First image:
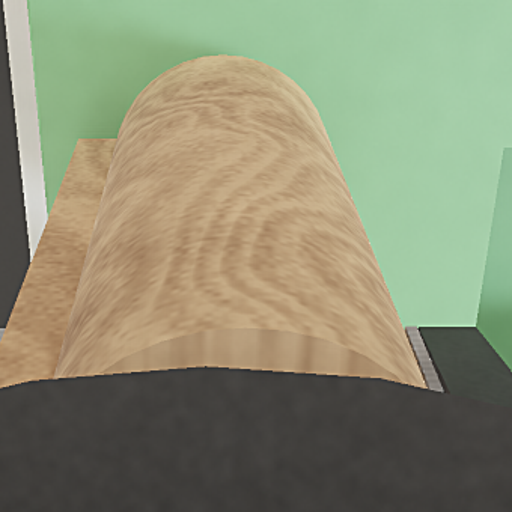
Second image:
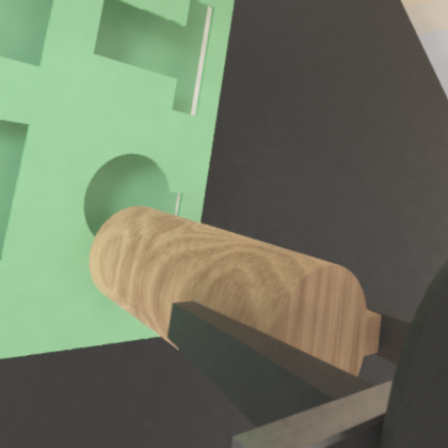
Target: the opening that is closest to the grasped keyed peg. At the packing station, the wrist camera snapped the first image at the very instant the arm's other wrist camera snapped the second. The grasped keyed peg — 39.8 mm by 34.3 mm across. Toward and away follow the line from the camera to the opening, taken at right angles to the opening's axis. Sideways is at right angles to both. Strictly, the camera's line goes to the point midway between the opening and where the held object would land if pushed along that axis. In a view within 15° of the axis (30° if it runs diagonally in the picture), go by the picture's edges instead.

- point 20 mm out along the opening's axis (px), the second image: [157, 209]
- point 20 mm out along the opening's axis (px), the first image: [258, 326]
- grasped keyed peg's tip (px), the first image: [221, 165]
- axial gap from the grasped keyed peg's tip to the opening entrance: 0 mm
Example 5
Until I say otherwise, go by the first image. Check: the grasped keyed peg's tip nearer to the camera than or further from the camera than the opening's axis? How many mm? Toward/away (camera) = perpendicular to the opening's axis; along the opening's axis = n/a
19 mm nearer
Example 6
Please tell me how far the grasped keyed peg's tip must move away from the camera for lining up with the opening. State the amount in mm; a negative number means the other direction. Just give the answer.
19
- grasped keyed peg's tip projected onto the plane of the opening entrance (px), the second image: [133, 252]
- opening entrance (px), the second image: [130, 200]
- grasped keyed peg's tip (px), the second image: [134, 252]
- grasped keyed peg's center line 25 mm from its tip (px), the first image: [225, 223]
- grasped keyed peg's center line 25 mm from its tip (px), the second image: [169, 270]
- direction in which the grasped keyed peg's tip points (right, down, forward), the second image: [-0.64, 0.01, 0.77]
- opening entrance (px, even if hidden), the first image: [252, 270]
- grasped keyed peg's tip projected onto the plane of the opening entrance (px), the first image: [221, 164]
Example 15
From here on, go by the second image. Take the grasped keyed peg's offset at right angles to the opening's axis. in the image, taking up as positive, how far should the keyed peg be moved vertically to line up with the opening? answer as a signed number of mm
+16 mm
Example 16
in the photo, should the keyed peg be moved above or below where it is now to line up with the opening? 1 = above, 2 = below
1
